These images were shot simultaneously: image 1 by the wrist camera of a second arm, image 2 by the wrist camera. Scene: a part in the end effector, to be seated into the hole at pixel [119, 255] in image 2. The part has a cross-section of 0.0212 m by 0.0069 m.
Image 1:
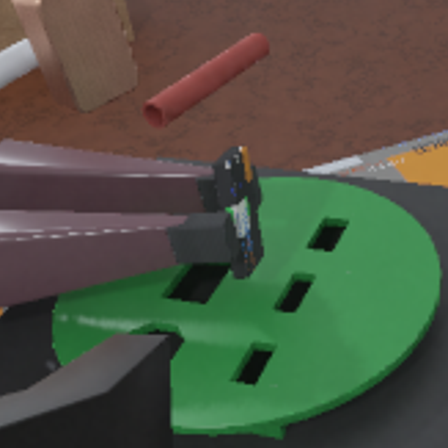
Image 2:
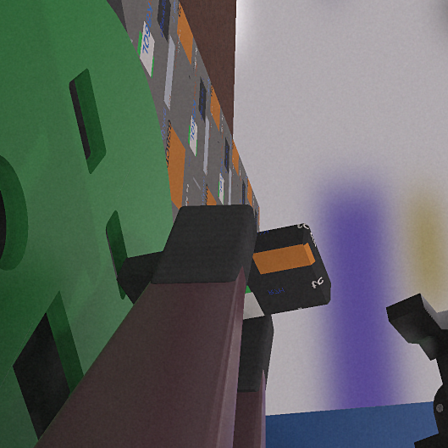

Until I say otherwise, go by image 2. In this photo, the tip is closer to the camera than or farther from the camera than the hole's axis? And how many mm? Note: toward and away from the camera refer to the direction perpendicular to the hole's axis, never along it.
13.6 mm closer

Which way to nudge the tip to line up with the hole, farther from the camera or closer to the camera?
Farther

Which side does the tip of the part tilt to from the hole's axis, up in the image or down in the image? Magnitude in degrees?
6° down

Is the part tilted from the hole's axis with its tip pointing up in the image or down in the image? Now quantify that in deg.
6° down

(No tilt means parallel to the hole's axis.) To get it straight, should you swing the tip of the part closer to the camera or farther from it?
closer

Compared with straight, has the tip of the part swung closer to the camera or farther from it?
farther

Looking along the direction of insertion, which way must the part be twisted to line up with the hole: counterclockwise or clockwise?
clockwise
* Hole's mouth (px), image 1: x=294, y=291
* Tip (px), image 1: x=249, y=267
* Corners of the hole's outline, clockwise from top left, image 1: x=294, y=271, x=317, y=274, x=295, y=313, x=271, y=310
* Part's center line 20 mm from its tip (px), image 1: x=241, y=219
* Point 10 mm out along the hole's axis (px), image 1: x=291, y=271
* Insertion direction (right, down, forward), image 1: [0.06, 0.81, 0.58]
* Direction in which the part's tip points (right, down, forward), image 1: [0.09, 0.92, 0.38]
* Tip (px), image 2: x=138, y=297
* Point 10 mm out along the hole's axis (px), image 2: x=156, y=252
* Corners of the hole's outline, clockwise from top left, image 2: x=116, y=207, x=132, y=279, x=122, y=303, x=104, y=227
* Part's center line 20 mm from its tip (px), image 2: x=215, y=283
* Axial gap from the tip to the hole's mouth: 9.7 mm
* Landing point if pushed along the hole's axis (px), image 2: x=97, y=300
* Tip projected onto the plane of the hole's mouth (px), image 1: x=253, y=287
